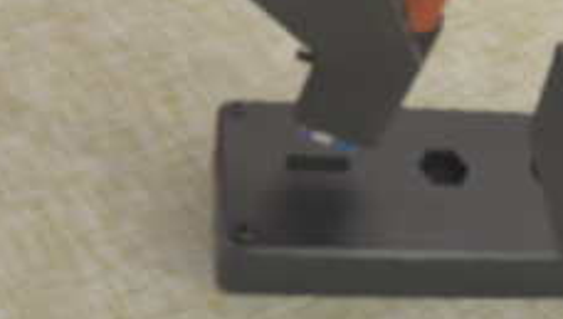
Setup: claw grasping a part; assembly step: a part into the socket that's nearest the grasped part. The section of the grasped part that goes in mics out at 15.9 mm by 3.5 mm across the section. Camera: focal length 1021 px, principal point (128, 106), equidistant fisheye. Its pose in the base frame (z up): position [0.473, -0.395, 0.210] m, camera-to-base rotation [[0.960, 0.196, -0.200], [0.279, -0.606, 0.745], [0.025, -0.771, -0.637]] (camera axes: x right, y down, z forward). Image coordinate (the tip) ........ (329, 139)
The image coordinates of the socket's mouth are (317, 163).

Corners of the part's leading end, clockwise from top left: (303, 126), (355, 144), (354, 153), (301, 135)
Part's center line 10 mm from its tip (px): (341, 115)
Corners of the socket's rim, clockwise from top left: (284, 154), (348, 156), (350, 172), (285, 170)
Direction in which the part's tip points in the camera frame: [-0.18, 0.66, 0.73]
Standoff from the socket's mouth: 9.0 mm
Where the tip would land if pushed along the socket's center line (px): (323, 162)
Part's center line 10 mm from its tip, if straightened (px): (335, 113)
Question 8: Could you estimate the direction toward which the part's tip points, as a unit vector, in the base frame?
[-0.19, 0.09, -0.98]
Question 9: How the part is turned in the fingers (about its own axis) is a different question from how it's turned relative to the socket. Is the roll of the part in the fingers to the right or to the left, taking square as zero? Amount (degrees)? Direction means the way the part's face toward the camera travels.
0°
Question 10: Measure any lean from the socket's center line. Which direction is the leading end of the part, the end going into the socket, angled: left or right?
left
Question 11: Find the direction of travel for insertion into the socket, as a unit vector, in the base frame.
[-0.02, 0.10, -0.99]
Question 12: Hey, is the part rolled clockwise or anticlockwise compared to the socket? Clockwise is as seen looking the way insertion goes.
Clockwise
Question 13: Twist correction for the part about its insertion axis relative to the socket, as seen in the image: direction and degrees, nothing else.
counterclockwise 14°
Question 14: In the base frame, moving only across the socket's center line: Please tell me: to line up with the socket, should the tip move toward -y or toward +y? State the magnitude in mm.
1.0 mm -y
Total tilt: 10°
